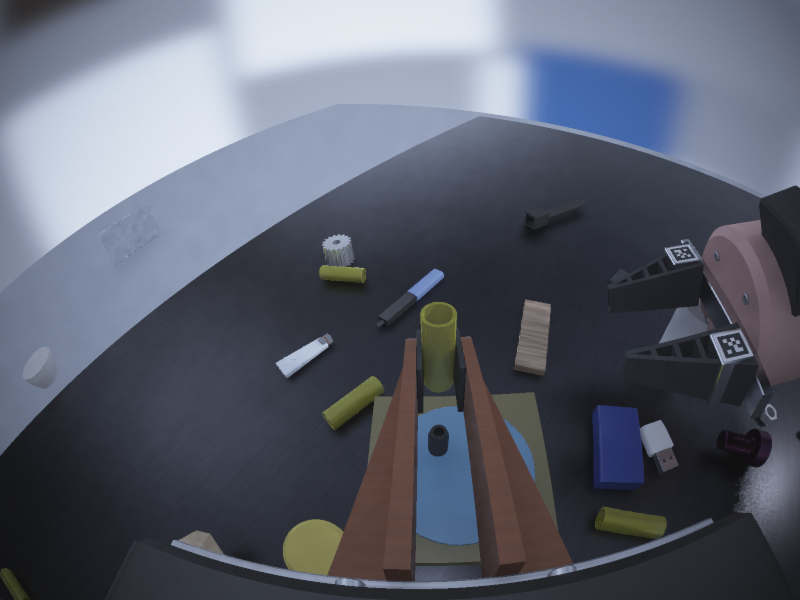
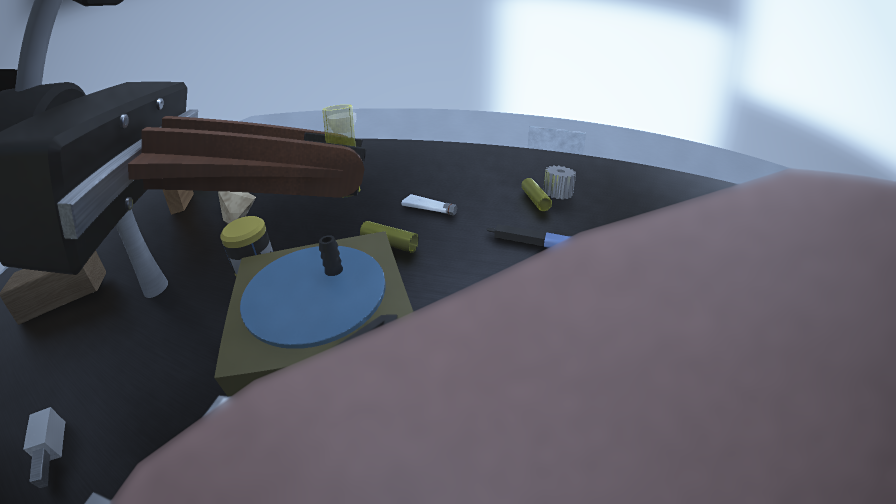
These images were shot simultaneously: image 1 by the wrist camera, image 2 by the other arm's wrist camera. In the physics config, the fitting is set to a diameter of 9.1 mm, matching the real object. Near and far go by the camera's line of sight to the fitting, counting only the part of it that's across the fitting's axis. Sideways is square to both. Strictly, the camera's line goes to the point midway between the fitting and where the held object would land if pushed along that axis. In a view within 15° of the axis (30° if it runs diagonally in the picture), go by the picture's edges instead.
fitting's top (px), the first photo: (438, 431)
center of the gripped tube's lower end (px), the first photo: (438, 380)
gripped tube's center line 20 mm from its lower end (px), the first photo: (438, 347)
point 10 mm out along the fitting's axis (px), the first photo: (439, 420)
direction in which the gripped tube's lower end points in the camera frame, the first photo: [0.07, 0.76, 0.64]
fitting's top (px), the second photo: (326, 239)
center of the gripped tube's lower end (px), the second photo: (346, 192)
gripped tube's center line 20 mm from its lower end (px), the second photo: (341, 146)
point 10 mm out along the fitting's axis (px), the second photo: (322, 219)
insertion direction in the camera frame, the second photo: [0.01, 0.83, 0.56]
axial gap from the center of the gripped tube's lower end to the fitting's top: 20.8 mm
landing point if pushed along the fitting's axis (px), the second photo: (353, 234)
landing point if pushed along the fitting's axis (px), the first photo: (437, 407)
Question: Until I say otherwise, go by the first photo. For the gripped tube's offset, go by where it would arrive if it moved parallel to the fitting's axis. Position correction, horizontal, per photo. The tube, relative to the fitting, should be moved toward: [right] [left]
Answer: Right
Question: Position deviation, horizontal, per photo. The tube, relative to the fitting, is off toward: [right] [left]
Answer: Left
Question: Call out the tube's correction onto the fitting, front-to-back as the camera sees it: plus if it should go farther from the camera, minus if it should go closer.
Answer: -12.2 mm
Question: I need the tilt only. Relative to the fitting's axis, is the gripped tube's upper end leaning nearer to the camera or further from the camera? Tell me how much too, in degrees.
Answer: 1 deg further
